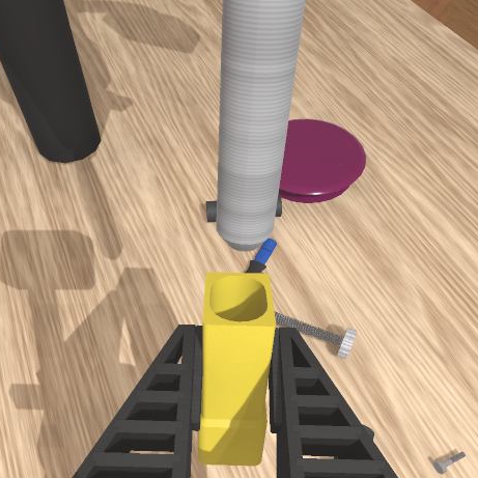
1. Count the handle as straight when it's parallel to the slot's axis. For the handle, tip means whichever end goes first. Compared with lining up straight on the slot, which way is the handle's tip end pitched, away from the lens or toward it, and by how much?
Away from the lens, 8°
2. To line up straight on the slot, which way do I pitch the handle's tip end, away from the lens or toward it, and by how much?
Toward the lens, 8°
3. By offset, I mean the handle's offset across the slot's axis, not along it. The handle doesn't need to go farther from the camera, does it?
Yes, it does.
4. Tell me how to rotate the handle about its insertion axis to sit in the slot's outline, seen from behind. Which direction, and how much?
Counterclockwise, 8 degrees
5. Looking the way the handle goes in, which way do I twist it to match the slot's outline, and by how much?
Counterclockwise, 8°
